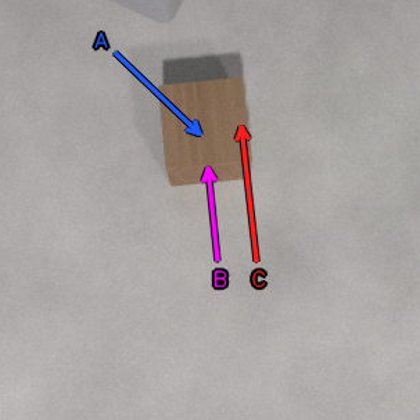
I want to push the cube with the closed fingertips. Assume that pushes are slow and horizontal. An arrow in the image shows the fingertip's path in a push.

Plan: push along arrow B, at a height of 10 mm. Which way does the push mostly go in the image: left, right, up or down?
up

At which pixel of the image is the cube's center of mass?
[205, 133]

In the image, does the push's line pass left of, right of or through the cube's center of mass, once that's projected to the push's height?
Through it

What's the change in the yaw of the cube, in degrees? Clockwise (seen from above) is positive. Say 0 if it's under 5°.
0
